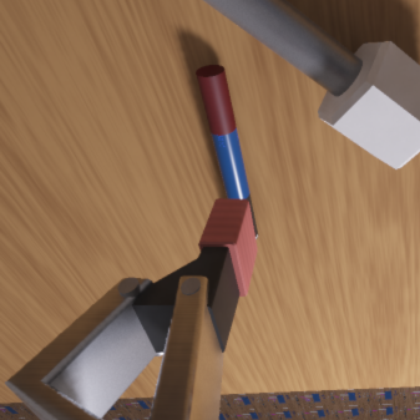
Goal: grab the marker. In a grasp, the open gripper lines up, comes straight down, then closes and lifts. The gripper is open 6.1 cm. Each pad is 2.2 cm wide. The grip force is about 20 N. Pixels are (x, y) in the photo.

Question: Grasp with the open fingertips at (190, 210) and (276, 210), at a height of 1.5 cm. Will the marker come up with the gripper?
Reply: No
